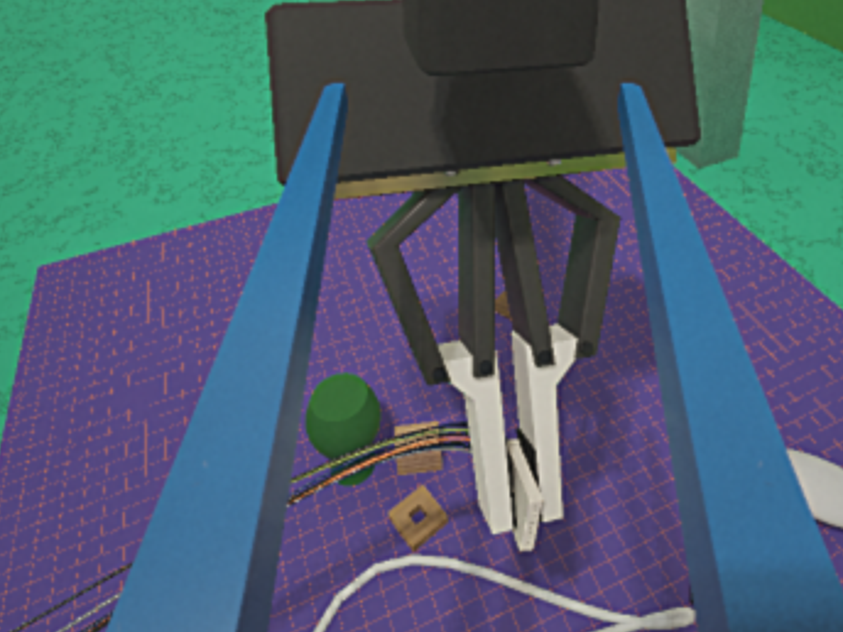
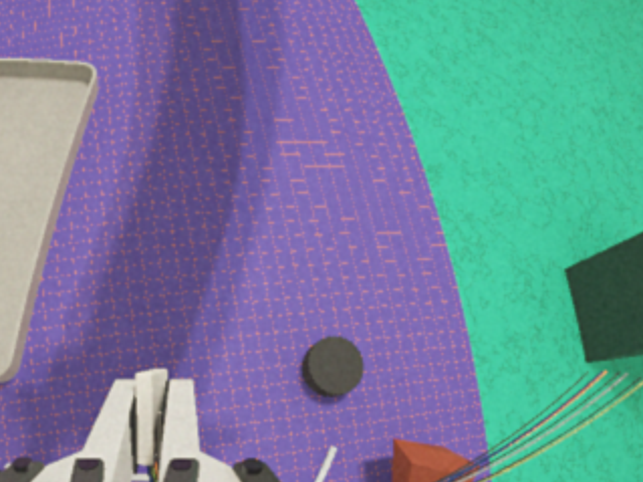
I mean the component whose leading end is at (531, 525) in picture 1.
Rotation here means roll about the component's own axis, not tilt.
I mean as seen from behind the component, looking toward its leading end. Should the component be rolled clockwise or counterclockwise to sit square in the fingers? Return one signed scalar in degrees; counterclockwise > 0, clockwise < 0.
-10
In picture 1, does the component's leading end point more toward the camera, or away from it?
Toward
